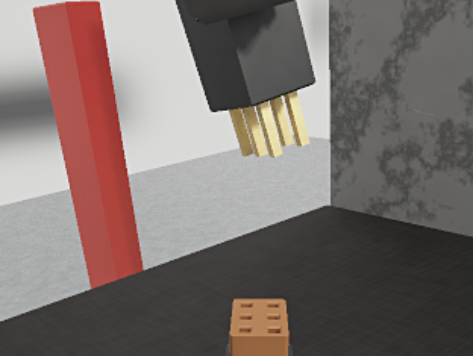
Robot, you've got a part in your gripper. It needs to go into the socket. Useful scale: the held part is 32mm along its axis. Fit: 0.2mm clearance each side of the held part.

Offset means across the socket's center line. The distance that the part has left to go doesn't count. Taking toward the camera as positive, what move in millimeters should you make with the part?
2.2 mm
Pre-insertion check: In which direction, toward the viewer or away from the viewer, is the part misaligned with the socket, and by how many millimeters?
Away from the viewer, 2.2 mm
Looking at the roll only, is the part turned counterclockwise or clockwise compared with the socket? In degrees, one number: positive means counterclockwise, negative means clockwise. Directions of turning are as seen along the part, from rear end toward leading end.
28.0
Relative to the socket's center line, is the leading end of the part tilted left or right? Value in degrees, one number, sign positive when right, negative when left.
17.1
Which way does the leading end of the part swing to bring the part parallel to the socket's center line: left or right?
Left
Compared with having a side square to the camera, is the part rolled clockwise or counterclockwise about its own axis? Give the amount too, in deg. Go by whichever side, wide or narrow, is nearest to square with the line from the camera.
Counterclockwise, 26.5°
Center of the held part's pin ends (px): (274, 149)
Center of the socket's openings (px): (259, 316)
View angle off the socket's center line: 63.6°
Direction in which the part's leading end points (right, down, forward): [0.29, 0.88, 0.38]
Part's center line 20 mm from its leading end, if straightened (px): (277, 13)
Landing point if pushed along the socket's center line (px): (271, 311)
